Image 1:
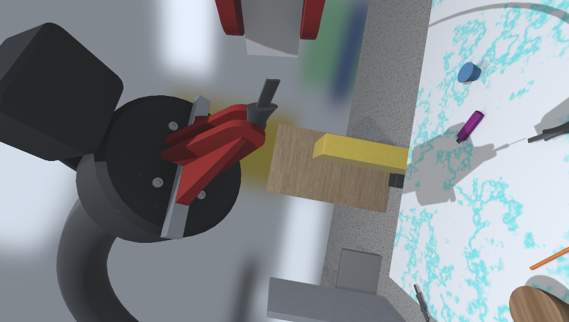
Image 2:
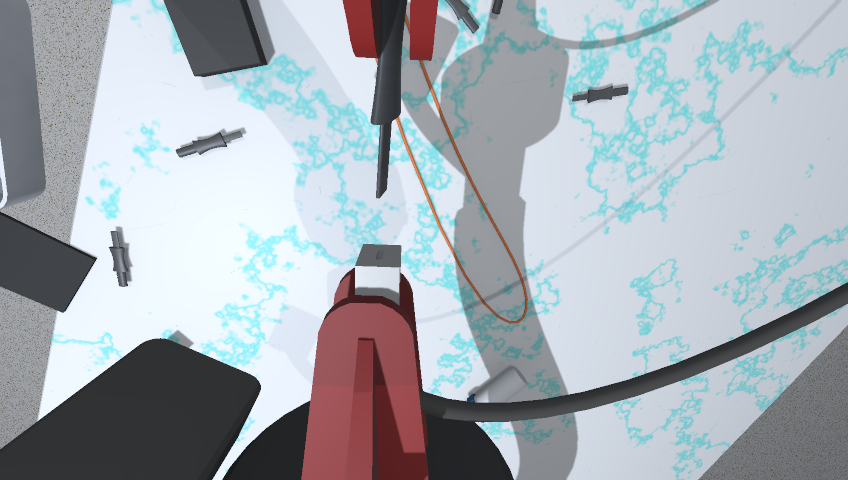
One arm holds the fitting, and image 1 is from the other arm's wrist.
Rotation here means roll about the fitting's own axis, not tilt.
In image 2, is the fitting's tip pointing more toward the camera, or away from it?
Away

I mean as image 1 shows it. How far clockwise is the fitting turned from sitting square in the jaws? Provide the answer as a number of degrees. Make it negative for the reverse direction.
-15

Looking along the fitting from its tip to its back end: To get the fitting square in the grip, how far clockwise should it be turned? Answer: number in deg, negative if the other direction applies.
15

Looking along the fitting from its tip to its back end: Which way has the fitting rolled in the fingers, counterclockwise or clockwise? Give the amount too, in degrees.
Counterclockwise, 15°

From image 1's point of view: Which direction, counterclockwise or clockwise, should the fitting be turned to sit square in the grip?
Clockwise
